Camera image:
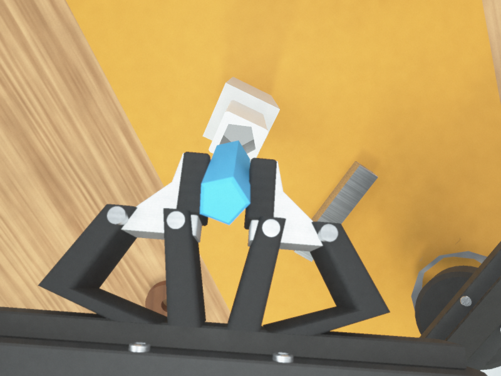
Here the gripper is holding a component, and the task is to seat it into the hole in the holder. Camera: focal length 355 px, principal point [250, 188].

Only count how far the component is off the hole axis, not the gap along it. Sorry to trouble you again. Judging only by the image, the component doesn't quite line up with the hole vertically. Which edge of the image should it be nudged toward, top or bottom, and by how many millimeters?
Top, 1.9 mm
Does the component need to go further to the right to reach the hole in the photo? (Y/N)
Y
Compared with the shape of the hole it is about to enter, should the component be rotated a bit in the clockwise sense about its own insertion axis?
Yes
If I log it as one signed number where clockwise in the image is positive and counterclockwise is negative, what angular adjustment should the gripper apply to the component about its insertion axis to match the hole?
20°
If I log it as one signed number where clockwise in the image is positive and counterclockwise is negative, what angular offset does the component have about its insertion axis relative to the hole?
-20°
